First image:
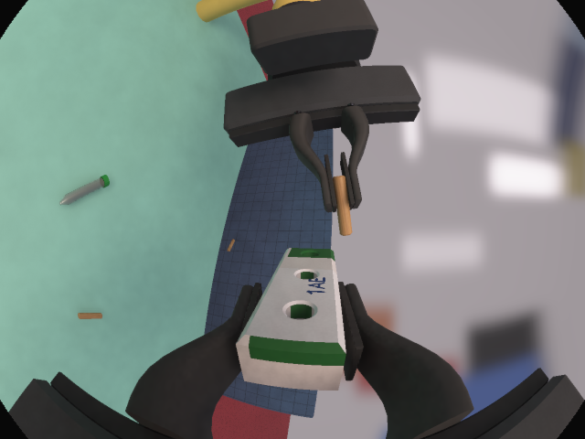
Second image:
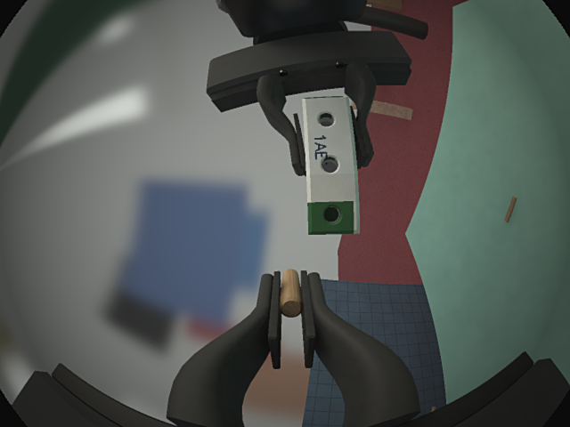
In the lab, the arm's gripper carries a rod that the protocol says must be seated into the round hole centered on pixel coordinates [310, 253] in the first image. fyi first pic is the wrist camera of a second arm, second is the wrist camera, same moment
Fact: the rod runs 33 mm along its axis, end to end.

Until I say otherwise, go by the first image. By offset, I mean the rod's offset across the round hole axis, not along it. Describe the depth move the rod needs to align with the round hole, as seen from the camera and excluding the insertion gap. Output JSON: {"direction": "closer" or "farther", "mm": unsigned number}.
{"direction": "closer", "mm": 28.1}
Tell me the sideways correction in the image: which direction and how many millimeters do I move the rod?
Left, 17.8 mm
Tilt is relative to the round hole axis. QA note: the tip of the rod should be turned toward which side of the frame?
Left
